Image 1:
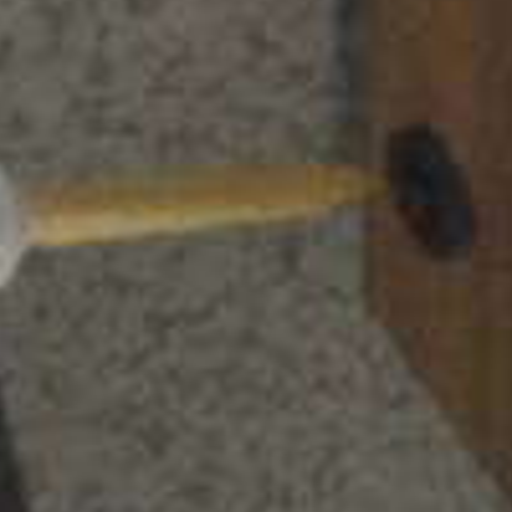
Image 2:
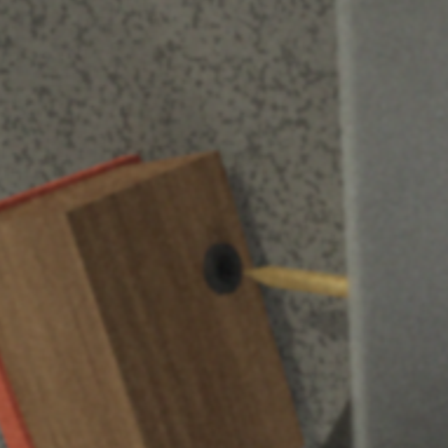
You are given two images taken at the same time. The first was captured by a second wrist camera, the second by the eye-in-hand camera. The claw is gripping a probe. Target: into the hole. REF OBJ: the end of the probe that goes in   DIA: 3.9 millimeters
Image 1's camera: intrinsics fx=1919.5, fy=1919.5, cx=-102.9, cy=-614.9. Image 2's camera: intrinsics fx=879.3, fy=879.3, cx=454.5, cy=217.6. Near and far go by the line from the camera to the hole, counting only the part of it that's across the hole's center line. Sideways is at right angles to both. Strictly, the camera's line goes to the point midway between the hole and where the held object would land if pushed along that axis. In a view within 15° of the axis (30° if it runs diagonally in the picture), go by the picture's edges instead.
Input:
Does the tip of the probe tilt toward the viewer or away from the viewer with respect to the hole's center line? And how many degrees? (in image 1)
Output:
away, 10 degrees

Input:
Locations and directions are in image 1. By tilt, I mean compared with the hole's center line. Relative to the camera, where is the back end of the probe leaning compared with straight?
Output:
Toward the camera

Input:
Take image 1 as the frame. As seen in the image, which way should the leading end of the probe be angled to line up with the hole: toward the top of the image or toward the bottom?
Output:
top

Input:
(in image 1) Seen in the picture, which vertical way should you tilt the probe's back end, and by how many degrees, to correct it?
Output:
Down, 9°
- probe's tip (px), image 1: [380, 176]
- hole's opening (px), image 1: [419, 196]
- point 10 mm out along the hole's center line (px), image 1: [302, 236]
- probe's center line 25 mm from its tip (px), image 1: [82, 210]
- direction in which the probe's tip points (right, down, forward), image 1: [0.93, 0.05, 0.36]
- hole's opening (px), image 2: [227, 268]
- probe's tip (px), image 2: [244, 272]
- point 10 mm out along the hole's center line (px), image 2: [272, 263]
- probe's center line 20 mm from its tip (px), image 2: [341, 286]
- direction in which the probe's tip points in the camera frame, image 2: [-0.94, -0.11, 0.31]
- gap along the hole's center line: 2.5 mm
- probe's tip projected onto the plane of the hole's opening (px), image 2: [233, 273]
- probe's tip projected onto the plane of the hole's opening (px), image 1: [408, 167]
